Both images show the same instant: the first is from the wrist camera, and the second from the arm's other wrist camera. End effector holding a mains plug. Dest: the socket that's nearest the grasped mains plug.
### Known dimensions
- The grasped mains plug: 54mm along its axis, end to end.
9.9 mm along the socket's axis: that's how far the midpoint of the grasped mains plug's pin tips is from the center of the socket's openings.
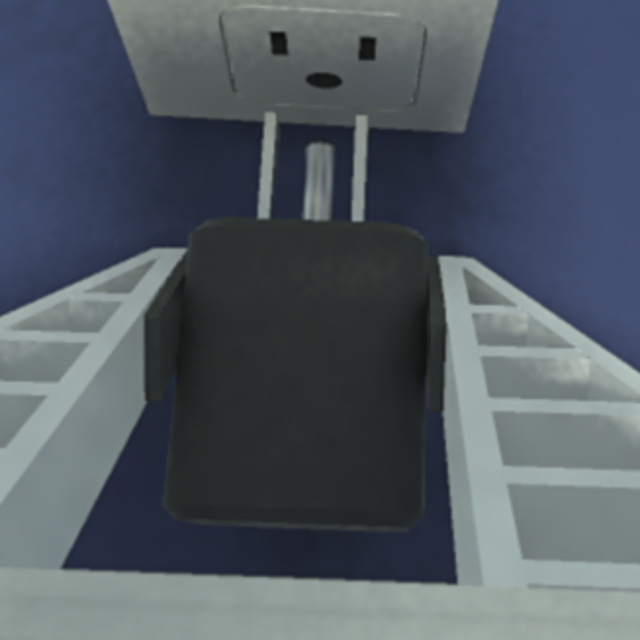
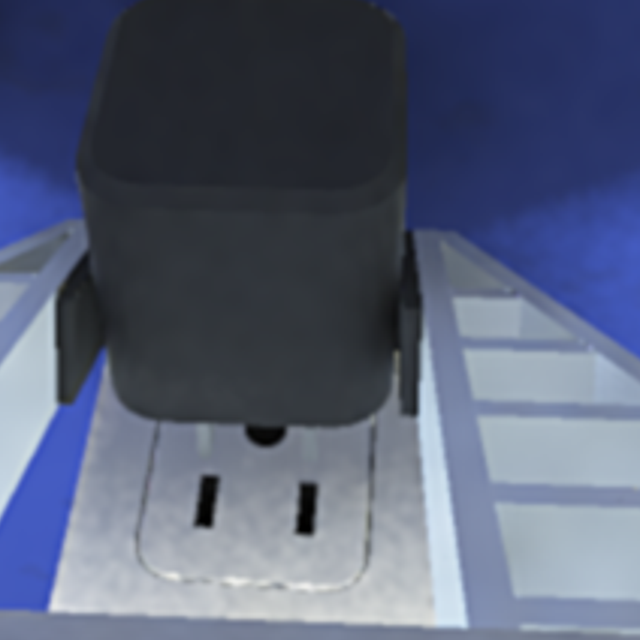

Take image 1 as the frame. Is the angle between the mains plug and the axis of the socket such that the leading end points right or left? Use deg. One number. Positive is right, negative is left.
-1

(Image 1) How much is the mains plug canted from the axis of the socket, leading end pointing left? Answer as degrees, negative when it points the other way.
1

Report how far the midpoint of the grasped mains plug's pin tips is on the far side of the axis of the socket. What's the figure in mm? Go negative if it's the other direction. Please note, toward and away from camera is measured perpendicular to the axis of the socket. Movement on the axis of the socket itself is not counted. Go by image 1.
3

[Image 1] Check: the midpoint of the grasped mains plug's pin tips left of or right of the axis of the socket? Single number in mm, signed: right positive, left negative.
0
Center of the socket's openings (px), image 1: (323, 62)
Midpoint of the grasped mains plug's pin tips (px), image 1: (319, 132)
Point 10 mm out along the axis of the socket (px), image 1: (318, 124)
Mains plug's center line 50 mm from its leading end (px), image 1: (299, 491)
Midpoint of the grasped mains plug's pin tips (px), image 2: (262, 404)
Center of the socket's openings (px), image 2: (261, 468)
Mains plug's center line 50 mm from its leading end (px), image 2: (250, 113)
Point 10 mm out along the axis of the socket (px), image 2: (260, 427)
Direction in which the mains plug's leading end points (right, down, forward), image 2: [-0.01, 0.76, 0.65]
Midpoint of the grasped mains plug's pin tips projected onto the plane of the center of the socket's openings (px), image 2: (263, 445)
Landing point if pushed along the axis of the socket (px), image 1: (324, 73)
